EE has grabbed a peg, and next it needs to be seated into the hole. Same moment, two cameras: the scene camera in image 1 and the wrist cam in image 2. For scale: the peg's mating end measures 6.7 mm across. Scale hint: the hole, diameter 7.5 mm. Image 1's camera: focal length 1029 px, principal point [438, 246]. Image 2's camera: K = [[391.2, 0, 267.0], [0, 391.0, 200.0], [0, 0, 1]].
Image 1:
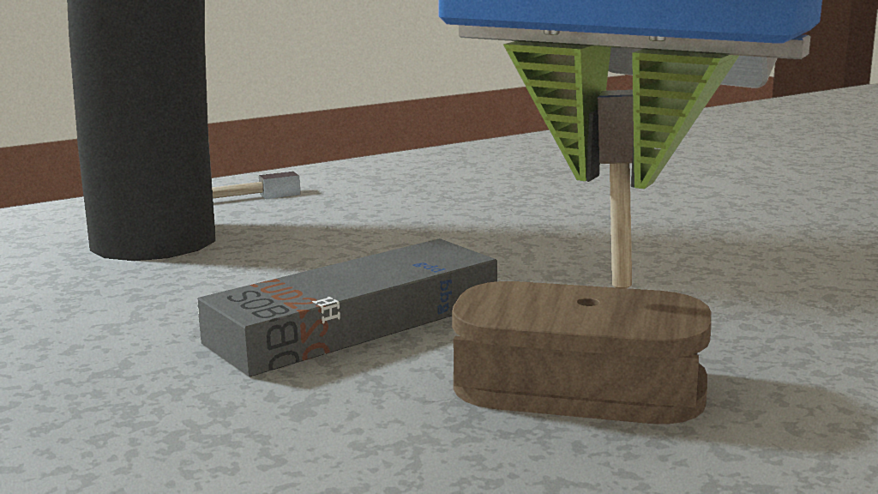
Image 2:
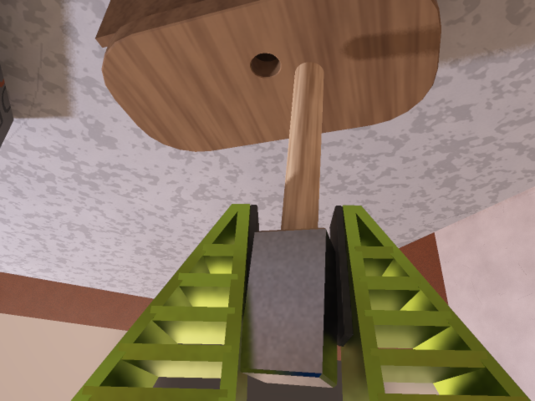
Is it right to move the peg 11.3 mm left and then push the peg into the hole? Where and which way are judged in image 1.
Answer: Not yet. Tilt the peg's rear end 3° right, pivoting on its tip. Then make that move, and guide it straight in.

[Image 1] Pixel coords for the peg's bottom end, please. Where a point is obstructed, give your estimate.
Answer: [622, 286]

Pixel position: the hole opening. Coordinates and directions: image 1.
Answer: [588, 302]

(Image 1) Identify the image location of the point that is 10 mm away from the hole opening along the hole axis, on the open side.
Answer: [589, 274]

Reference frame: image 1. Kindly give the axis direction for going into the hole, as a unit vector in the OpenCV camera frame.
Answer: [0.02, 0.95, 0.30]

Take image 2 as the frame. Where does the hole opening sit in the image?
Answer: [265, 66]

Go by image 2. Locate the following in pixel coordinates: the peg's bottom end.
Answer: [309, 71]

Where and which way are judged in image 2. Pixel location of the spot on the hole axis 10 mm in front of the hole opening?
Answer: [263, 94]

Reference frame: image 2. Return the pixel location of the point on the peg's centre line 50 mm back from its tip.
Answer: [296, 275]

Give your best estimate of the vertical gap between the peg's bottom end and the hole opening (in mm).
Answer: 6.4 mm

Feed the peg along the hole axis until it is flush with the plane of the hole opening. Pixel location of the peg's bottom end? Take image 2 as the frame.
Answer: [309, 53]

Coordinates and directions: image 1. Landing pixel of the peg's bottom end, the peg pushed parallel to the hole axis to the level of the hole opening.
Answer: [621, 303]
